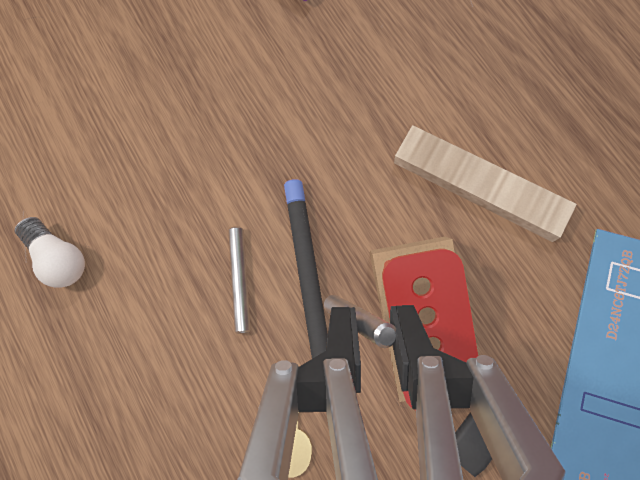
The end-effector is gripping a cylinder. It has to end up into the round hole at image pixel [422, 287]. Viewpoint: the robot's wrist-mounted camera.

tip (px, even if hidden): (332, 304)
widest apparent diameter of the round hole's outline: 19 px
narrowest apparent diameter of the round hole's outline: 18 px
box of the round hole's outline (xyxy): [413, 278, 432, 296]
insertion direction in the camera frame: [0.00, -0.09, 1.00]
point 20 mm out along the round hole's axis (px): (431, 296)
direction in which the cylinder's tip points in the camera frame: [-0.30, -0.07, 0.95]

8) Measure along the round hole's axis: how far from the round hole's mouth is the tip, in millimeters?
Unclear from nearly end-on: roughly 9 to 33 mm. A look from the side would settle it.
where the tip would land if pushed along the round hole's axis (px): (332, 297)

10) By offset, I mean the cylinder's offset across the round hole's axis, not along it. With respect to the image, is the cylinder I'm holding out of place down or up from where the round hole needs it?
down

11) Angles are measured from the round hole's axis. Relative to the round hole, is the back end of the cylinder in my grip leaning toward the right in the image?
Yes

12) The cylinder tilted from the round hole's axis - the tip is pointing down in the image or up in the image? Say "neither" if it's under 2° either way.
neither
